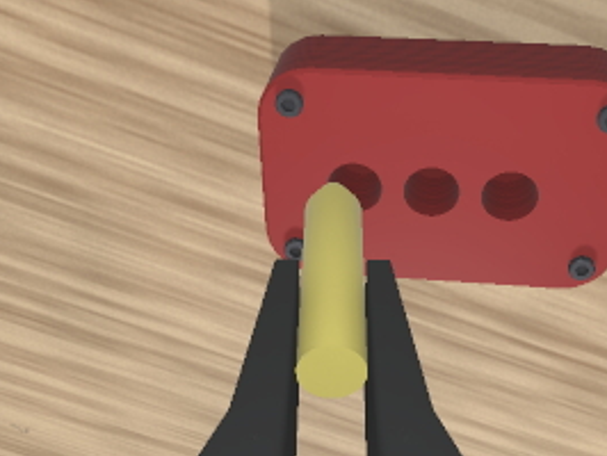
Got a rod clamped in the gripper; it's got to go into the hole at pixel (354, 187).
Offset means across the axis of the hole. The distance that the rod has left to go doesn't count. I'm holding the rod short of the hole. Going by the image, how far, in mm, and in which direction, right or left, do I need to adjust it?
3.0 mm, right

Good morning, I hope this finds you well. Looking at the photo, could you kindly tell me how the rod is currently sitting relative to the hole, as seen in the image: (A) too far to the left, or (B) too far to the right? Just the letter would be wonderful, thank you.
A

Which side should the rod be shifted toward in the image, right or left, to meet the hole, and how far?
Right, 3.0 mm

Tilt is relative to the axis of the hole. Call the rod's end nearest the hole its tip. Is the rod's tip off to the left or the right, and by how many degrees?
The left, 7.2°

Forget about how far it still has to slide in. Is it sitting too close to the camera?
Yes
